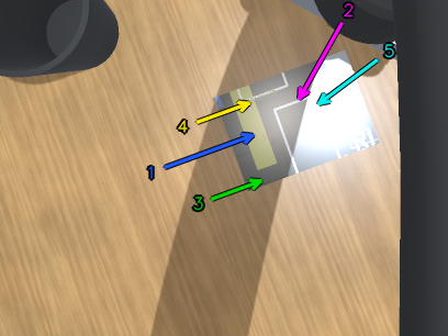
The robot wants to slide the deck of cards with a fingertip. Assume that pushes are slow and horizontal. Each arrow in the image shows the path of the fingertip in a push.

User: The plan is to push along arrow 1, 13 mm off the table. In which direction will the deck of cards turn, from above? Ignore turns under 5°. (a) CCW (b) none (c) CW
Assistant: b
